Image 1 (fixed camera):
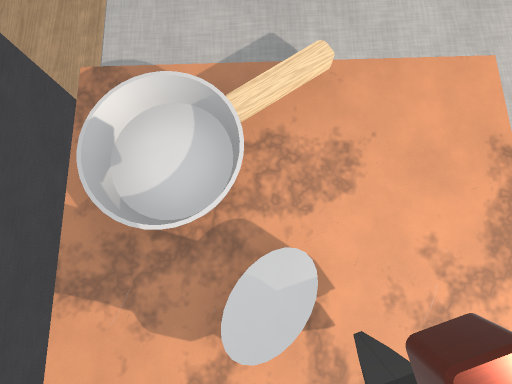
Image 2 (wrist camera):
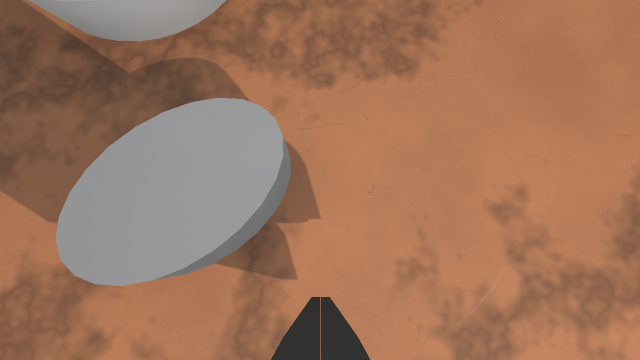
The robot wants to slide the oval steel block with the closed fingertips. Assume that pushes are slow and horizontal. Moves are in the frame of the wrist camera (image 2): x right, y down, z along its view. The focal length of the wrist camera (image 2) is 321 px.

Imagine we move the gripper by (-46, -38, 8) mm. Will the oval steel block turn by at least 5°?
No

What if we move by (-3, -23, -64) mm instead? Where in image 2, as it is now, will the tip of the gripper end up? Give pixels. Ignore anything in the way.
(302, 329)

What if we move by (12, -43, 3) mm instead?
(350, 196)
